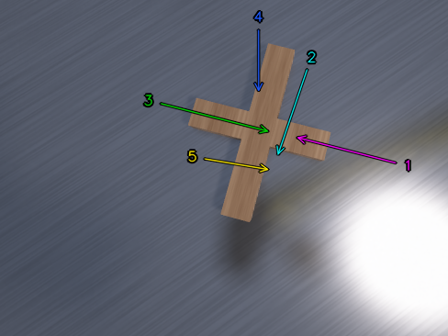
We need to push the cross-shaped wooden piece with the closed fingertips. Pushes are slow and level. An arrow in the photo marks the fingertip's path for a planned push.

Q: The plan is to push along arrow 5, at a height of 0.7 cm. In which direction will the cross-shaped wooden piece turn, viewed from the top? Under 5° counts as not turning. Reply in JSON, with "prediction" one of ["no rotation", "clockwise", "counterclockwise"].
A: {"prediction": "counterclockwise"}
